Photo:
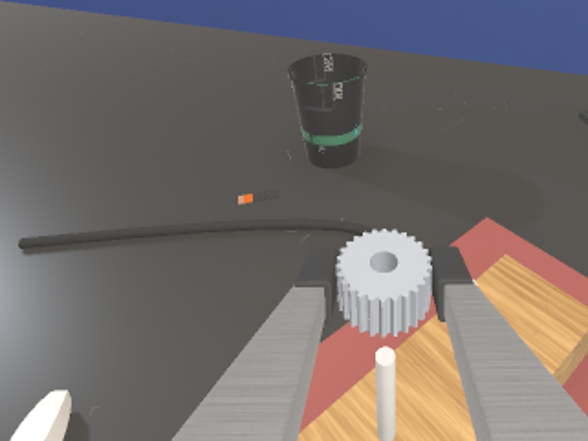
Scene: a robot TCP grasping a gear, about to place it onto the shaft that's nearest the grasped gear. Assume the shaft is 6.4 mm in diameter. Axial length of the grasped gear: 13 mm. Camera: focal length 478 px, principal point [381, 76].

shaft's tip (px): [385, 356]
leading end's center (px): [384, 296]
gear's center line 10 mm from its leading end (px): [383, 270]
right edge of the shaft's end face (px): [395, 355]
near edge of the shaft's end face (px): [385, 365]
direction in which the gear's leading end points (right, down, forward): [0.01, 0.91, 0.40]
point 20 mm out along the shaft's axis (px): [384, 311]
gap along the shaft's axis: 27.2 mm
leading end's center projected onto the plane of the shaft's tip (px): [385, 358]
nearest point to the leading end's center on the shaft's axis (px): [384, 294]
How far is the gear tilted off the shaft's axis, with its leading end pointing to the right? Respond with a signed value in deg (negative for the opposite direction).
0.0
